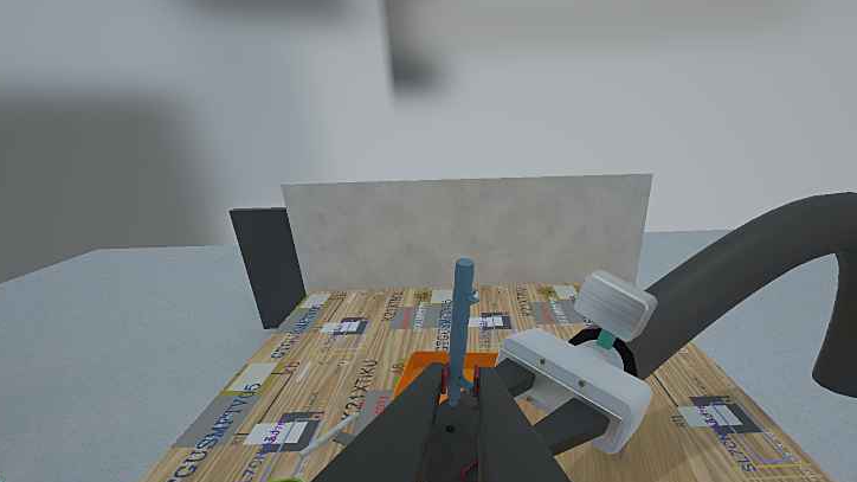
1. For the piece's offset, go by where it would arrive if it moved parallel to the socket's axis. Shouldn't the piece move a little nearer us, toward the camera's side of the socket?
Yes
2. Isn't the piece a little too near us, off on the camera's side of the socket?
No
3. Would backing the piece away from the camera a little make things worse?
Yes
